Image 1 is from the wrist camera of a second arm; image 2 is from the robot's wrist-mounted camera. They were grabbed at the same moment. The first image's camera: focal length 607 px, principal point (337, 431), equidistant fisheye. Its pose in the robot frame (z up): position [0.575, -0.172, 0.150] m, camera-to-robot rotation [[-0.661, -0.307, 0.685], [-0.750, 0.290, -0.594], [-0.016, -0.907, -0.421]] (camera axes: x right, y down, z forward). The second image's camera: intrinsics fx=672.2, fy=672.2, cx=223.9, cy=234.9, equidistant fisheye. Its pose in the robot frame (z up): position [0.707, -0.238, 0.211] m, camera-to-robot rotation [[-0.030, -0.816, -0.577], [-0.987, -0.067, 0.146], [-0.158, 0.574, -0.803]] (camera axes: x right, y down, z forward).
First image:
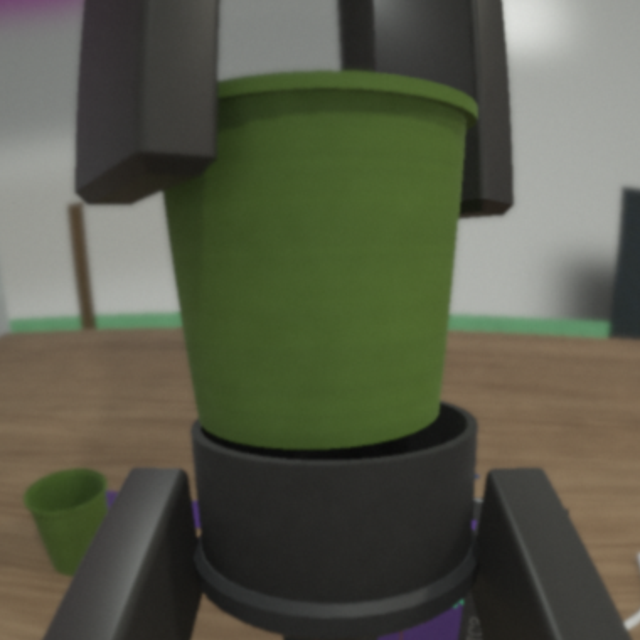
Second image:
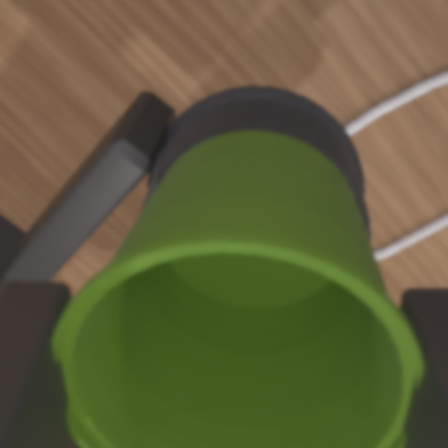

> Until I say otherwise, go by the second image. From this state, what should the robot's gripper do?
Tilt the grasped beaker's back end 2.2 degrees to the right and 2.3 degrees nearer to the camera, pivoting on its leading end. Shift the grasped beaker 3.6 mm further from the camera. Then slide it straight in.
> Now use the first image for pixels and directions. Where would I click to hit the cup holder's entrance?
(334, 418)
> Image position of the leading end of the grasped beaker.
(318, 407)
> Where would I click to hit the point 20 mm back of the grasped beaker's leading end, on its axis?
(314, 273)
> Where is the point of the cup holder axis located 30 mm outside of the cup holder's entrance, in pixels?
(330, 211)
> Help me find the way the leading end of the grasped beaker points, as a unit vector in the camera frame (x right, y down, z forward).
[0.02, 0.95, 0.32]
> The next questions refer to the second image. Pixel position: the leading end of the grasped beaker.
(254, 227)
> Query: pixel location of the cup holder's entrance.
(254, 242)
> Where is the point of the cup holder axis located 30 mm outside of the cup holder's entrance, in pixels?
(250, 345)
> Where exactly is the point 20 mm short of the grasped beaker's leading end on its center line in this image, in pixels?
(247, 293)
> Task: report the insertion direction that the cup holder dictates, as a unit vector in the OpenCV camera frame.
[0.06, -0.47, 0.88]
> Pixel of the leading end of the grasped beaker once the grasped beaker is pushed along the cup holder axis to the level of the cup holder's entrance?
(254, 224)
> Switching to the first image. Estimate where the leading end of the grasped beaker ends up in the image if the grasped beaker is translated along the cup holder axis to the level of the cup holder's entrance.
(318, 414)
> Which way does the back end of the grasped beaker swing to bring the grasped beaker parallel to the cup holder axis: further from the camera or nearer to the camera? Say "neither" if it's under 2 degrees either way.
further
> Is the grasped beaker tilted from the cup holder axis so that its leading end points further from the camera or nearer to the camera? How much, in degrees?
3.2 degrees further
